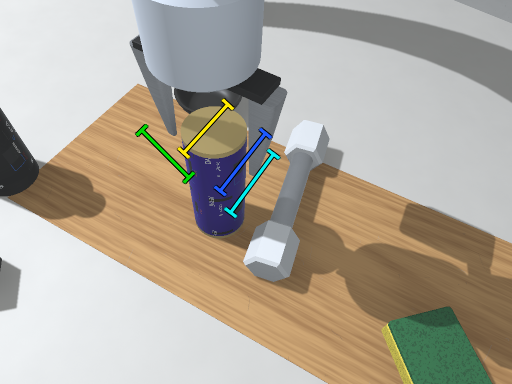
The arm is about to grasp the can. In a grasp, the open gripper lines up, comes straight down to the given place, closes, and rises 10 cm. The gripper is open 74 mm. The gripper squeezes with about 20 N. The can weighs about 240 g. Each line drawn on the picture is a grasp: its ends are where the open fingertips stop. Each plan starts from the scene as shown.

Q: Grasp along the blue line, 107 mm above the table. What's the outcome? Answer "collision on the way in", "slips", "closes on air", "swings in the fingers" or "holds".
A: slips

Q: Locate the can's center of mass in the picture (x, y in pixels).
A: [217, 179]

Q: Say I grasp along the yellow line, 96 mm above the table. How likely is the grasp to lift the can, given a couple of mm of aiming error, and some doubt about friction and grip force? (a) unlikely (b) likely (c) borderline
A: a
